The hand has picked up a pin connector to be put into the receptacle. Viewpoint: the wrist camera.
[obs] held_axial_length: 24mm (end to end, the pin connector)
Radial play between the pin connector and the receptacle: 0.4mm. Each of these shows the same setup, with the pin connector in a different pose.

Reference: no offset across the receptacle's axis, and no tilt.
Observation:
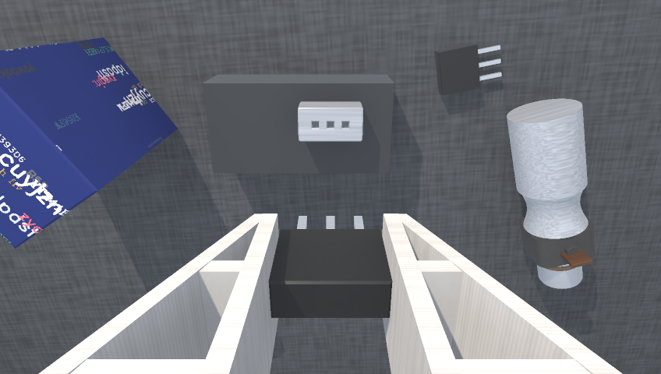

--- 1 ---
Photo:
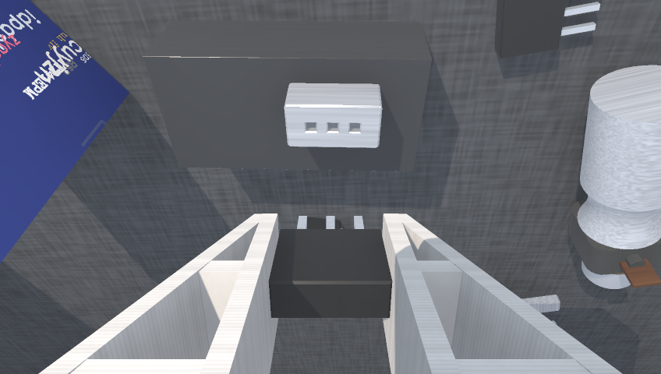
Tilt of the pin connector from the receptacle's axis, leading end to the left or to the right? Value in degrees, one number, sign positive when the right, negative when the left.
-1

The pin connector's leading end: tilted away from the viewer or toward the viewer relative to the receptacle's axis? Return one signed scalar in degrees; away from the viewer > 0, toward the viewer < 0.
20

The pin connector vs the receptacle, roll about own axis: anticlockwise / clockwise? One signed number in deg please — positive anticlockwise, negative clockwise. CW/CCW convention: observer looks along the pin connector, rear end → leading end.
0

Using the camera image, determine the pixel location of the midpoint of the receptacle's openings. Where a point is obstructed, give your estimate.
(332, 127)

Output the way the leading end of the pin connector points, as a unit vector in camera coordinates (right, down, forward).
[0.00, -0.39, 0.92]

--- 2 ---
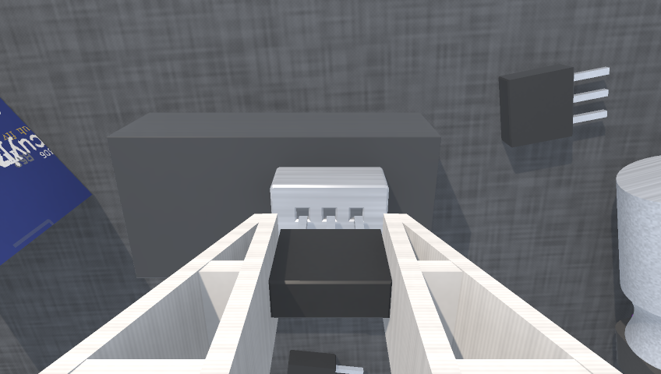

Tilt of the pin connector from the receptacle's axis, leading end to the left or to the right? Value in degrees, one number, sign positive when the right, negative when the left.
0

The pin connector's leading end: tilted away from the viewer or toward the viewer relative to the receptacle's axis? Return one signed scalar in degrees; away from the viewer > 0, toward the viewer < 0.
0

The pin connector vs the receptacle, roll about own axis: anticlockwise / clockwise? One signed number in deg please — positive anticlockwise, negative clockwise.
0

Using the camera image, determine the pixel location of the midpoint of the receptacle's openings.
(329, 214)

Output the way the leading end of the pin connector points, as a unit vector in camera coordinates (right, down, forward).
[0.00, -0.39, 0.92]

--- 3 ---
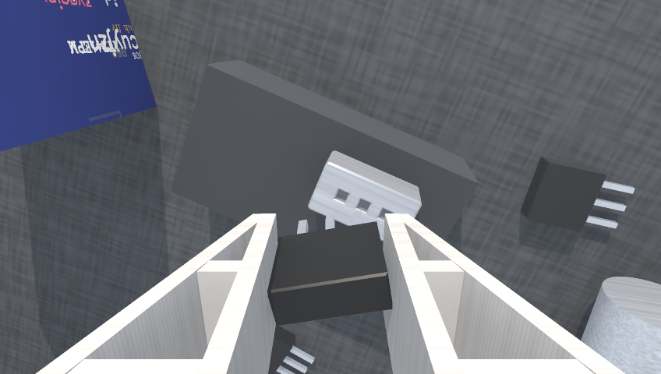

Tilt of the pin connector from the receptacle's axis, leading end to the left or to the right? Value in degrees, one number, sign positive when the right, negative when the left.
-8

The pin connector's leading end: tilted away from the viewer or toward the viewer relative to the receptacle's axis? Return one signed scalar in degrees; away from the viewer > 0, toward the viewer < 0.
-2

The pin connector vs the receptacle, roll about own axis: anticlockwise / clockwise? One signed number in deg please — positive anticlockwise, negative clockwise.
32

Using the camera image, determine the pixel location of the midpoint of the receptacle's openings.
(363, 206)

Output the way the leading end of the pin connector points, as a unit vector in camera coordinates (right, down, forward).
[0.00, -0.39, 0.92]

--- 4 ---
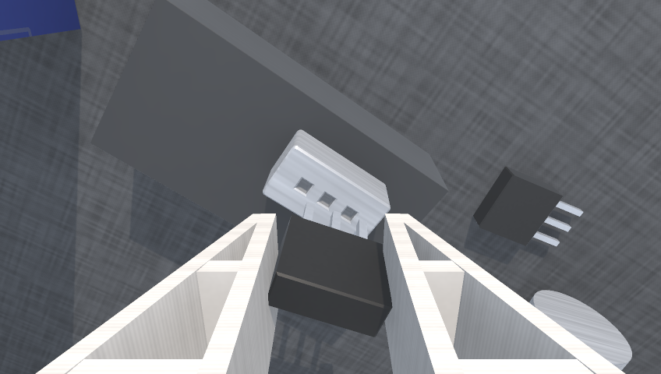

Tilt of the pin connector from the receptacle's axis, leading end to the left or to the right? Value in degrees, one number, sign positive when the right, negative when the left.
2

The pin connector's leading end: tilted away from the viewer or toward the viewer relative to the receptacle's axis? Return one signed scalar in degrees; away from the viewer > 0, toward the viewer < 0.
-3

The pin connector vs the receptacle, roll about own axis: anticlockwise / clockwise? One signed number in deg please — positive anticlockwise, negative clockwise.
15

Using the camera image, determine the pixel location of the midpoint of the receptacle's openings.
(326, 201)

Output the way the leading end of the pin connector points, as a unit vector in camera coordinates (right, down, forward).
[0.06, -0.47, 0.88]

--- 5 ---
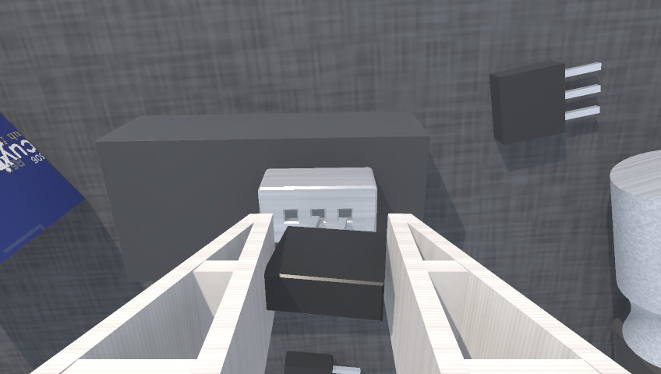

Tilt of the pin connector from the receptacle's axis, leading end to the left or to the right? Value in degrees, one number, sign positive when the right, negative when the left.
8

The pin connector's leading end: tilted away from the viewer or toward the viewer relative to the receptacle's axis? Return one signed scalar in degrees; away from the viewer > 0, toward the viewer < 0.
2

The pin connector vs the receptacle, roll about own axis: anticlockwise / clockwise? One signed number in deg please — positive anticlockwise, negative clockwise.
-1

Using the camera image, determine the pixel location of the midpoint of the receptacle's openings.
(318, 216)

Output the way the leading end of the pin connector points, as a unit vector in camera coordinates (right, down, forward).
[0.14, -0.36, 0.92]

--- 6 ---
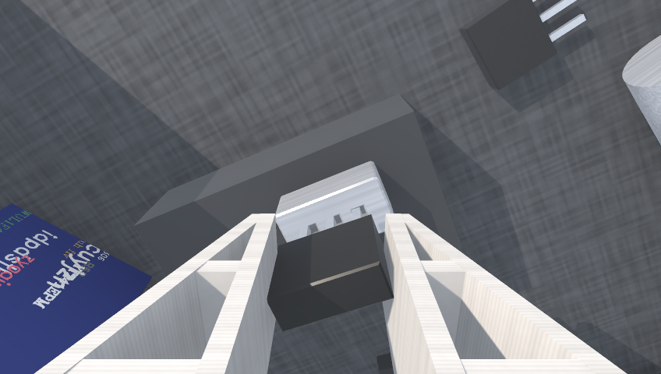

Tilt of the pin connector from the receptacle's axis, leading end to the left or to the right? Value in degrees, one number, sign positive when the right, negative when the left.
0

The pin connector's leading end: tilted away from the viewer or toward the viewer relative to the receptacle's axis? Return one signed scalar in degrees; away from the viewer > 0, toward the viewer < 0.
0

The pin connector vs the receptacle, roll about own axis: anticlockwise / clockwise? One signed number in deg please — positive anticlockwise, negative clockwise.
-2

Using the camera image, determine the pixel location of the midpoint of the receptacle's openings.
(335, 222)

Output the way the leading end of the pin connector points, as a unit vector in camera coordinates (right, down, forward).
[0.01, -0.37, 0.93]
